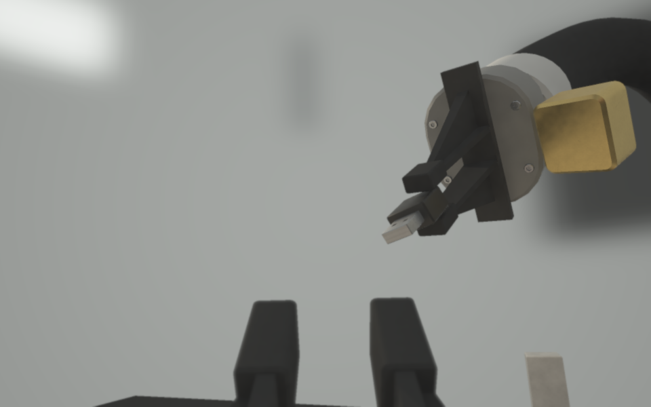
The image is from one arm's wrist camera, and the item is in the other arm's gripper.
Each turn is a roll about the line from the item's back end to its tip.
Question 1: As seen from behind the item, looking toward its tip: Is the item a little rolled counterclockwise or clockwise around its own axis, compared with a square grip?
clockwise
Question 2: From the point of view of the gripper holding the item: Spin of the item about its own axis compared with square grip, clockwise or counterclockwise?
clockwise
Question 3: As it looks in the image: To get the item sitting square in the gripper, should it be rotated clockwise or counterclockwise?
clockwise
